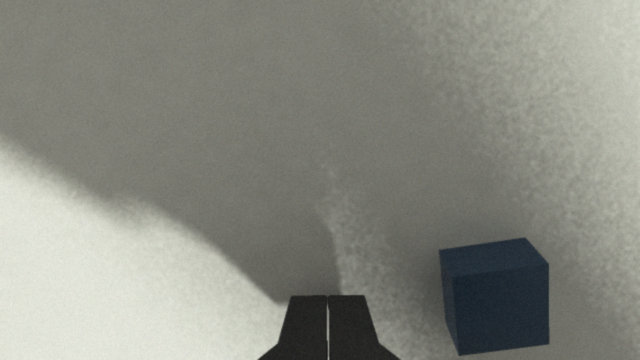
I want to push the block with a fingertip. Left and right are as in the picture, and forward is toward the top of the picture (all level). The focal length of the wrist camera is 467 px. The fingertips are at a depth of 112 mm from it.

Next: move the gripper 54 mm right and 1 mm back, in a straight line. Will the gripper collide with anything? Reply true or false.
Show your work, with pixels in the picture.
Path of the gripper's tip: (327, 318) to (555, 321)
Height above the table: 6 mm to 6 mm
After 16 mm, a finger hits the block at (455, 312).
Answer: true
